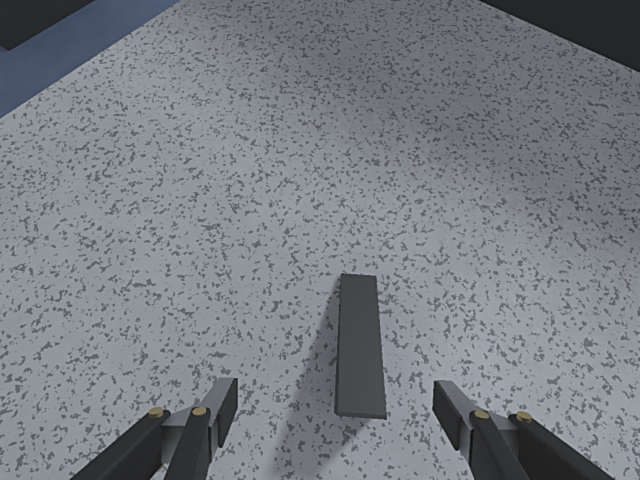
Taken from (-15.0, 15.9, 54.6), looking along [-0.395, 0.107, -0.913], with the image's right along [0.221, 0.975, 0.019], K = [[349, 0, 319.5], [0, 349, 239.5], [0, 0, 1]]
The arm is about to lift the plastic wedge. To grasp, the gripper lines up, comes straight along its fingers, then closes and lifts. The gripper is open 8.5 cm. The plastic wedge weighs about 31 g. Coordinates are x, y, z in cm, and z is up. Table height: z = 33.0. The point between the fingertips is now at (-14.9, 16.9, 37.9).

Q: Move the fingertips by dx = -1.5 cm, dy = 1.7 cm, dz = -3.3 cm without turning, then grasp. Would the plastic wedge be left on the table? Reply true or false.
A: false

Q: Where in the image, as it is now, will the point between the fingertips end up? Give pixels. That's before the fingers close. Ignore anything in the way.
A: (355, 357)

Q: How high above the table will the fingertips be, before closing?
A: 1.6 cm

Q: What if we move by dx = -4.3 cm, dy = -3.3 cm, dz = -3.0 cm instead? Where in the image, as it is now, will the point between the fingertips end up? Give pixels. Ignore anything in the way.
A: (256, 326)

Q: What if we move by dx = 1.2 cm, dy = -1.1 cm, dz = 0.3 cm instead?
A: (317, 431)

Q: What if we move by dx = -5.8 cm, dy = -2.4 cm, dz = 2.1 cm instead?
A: (254, 266)

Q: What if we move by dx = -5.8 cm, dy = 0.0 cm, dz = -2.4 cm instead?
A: (308, 285)

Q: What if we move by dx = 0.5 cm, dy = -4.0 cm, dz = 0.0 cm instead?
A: (245, 429)
